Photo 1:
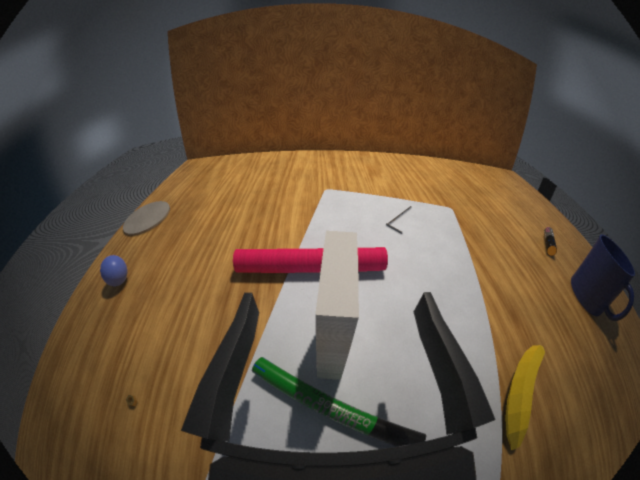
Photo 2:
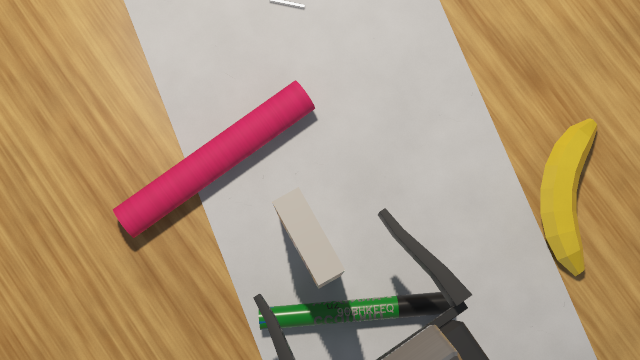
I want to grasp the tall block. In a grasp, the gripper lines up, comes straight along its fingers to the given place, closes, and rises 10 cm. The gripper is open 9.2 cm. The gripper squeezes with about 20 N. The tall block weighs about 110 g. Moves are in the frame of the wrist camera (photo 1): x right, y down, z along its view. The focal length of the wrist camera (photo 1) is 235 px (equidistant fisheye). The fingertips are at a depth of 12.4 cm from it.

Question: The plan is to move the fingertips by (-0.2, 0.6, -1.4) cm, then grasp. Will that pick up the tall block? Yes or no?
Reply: Yes

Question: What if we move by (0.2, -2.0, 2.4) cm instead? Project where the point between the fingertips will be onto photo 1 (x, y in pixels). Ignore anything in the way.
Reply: (339, 264)

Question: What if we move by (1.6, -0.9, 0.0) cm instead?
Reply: (368, 288)

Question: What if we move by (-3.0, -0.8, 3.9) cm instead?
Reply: (292, 279)

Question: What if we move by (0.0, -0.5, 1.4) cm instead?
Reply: (337, 291)

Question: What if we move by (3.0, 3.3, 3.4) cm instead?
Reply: (375, 333)

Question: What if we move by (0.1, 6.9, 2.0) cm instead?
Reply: (336, 387)

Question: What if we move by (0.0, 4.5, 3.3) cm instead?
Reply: (334, 351)

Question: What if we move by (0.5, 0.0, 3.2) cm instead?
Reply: (342, 292)
